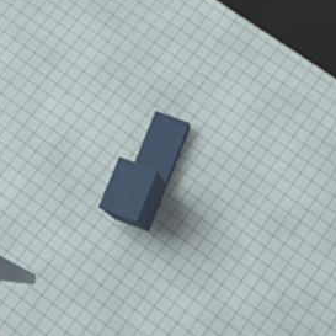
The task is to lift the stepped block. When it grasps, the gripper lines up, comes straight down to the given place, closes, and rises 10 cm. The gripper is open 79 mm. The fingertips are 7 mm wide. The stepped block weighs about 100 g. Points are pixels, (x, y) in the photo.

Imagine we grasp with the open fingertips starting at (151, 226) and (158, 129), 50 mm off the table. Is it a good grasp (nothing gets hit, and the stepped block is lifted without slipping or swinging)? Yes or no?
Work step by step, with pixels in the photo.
Way in: clear.
The fingers overlap it by 15 mm from their tips.
They only catch its edge, so the first finger pushes it aside.
Answer: No
